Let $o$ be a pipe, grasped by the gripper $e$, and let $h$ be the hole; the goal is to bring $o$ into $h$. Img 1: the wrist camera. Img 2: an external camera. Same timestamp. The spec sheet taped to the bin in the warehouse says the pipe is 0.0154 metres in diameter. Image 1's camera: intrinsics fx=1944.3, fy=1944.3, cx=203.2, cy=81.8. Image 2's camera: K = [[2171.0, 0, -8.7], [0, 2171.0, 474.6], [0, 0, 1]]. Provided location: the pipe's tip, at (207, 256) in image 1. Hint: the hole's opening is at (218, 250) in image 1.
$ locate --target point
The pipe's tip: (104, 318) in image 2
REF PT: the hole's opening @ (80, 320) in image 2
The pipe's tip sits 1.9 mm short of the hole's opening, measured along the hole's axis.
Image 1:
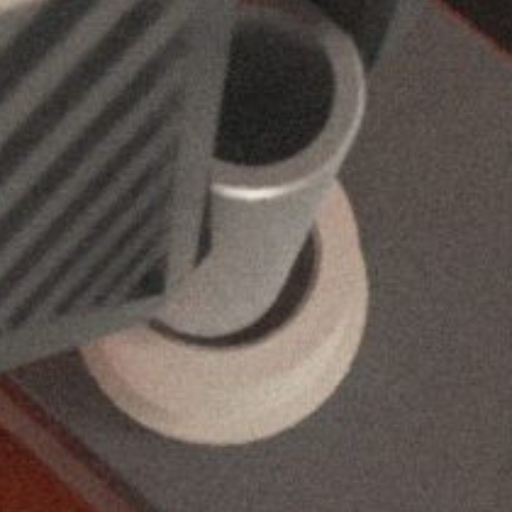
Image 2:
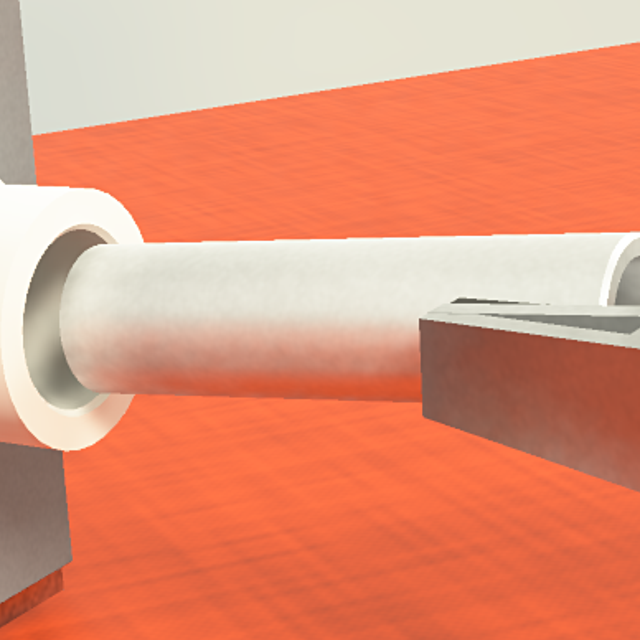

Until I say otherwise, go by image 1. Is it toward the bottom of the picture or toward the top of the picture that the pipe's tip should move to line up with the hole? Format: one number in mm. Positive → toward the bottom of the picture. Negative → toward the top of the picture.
-1
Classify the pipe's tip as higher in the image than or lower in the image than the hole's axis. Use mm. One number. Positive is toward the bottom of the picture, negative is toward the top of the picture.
1
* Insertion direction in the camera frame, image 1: [0.01, 0.33, 0.94]
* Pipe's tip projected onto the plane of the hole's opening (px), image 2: (89, 317)
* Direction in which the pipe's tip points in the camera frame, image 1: [-0.05, 0.29, 0.96]
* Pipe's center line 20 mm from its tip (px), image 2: (269, 319)
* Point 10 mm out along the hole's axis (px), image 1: (217, 222)
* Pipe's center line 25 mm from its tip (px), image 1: (222, 196)
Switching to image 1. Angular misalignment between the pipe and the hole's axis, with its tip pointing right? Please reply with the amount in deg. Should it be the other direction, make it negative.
-3
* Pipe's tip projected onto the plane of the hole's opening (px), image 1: (207, 261)
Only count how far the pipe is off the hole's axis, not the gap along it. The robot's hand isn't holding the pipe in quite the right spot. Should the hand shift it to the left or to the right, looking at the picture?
It should shift it to the right.
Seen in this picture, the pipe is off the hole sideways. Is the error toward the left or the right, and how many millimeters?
Toward the left, 1 mm
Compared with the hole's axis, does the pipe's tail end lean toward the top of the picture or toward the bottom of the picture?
Down
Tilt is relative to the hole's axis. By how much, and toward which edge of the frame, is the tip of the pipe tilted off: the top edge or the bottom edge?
3° toward the top edge
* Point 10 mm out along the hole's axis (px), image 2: (161, 328)
